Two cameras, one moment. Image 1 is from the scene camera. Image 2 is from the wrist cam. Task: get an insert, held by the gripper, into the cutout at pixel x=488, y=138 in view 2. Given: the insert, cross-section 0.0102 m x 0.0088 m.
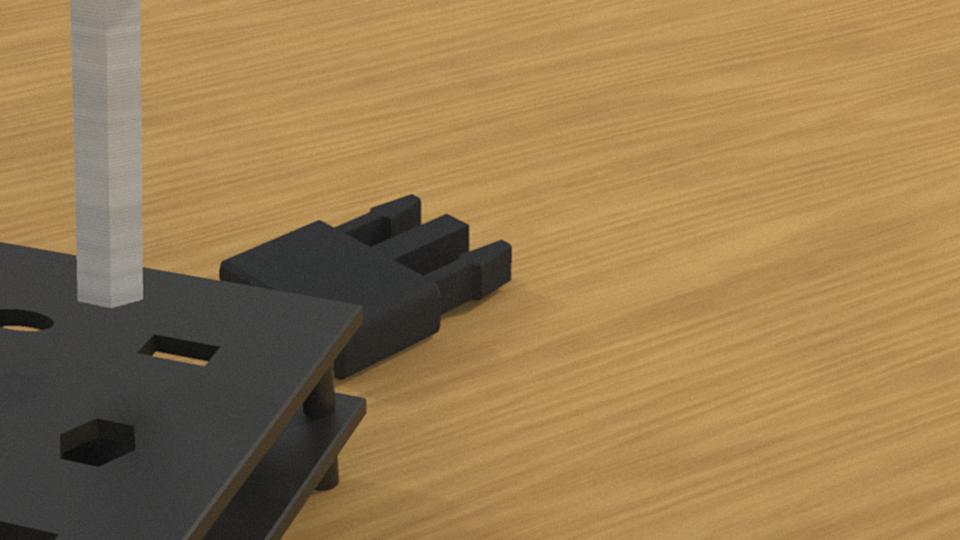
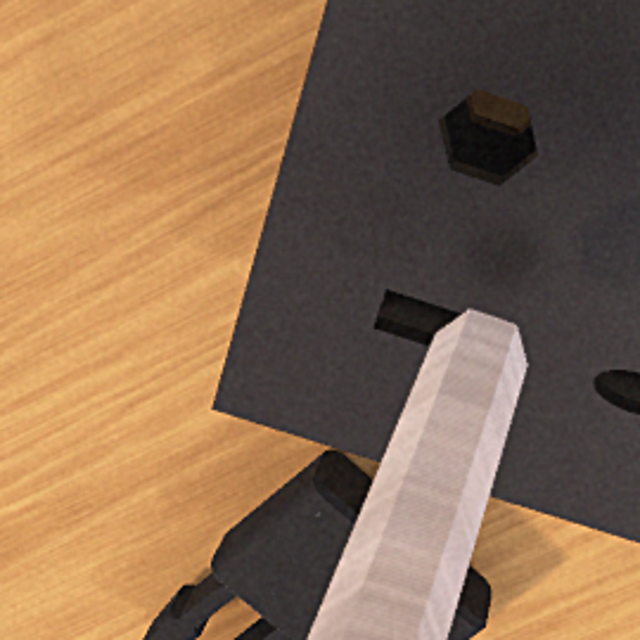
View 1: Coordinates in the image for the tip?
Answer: [109, 293]
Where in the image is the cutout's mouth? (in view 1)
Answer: [97, 442]
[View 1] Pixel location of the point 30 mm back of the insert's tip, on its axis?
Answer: [106, 88]
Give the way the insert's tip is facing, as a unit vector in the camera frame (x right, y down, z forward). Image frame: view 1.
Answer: [-0.07, 0.91, 0.41]
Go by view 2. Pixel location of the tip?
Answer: [482, 348]
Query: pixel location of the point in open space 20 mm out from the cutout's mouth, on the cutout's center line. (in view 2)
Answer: [461, 207]
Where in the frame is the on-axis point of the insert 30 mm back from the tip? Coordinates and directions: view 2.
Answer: [410, 548]
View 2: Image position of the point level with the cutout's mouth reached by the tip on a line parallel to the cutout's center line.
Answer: [495, 300]
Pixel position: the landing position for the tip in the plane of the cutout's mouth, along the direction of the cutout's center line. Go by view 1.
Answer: [118, 362]
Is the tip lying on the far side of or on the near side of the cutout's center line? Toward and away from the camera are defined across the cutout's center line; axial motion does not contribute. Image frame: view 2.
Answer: far side
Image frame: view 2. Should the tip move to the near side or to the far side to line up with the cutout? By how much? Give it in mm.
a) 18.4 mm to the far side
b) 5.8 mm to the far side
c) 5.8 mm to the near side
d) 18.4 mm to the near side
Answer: d
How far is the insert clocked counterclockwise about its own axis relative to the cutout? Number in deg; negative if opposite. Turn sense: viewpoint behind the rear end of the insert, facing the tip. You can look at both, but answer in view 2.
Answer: 0.3
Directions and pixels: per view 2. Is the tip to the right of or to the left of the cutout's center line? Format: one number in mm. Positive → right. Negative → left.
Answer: 6.2
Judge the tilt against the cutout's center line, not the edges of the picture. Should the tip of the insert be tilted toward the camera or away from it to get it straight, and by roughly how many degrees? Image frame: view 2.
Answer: Away from the camera, 7.0°
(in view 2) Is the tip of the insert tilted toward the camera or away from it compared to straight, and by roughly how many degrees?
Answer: Toward the camera, 7.0°
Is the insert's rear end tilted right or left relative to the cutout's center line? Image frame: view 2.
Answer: left
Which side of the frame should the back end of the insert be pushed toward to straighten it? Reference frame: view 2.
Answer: Right
